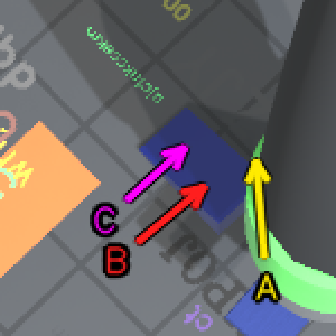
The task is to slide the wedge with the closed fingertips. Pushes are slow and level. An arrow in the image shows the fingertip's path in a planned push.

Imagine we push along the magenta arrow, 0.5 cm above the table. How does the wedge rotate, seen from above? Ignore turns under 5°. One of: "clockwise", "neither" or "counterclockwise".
clockwise
